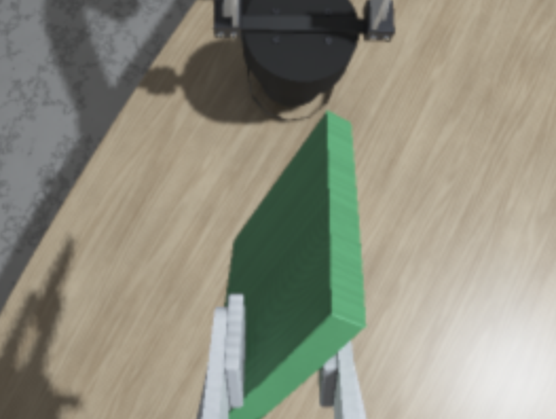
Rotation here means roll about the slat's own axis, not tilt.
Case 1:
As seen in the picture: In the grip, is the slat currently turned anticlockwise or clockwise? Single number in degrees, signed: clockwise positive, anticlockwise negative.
29
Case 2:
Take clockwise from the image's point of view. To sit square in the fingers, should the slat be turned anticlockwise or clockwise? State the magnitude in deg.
29° anticlockwise
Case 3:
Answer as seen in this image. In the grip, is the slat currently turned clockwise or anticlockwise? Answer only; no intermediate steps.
clockwise
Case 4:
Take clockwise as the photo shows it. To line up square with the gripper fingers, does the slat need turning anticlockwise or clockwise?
anticlockwise
